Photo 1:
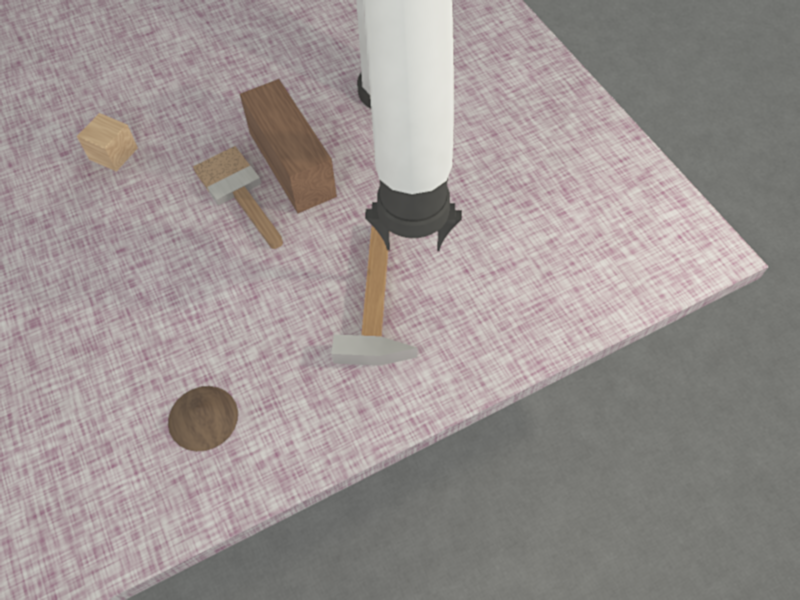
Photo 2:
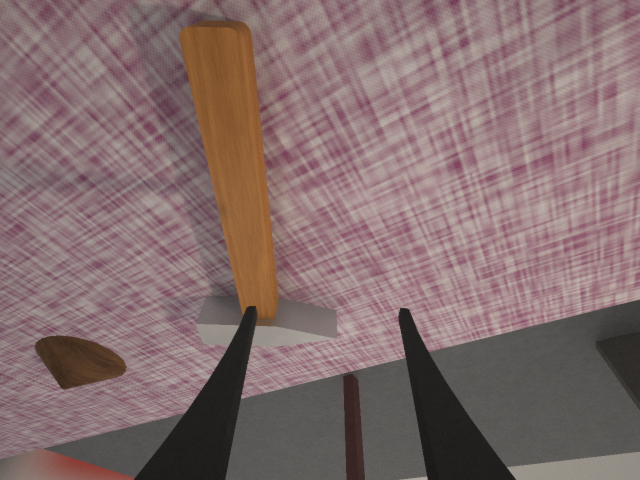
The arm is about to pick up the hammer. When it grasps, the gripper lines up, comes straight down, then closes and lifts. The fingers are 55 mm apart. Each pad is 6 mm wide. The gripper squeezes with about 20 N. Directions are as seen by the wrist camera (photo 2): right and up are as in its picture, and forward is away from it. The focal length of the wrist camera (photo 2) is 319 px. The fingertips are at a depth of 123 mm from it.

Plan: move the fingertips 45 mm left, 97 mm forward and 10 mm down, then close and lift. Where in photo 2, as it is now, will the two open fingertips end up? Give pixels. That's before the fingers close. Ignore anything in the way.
(218, 293) and (298, 294)

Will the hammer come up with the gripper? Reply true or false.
true
